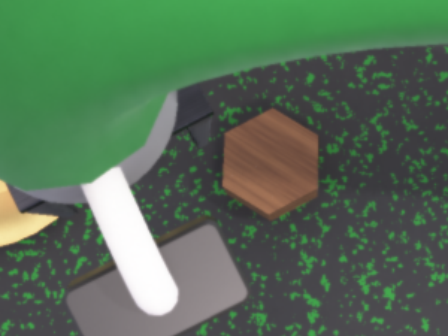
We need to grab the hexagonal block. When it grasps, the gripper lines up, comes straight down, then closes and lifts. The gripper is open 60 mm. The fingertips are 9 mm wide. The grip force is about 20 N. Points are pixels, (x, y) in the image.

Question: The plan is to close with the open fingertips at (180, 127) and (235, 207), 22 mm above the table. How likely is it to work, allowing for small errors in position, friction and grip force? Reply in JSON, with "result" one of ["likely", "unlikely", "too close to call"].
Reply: {"result": "unlikely"}
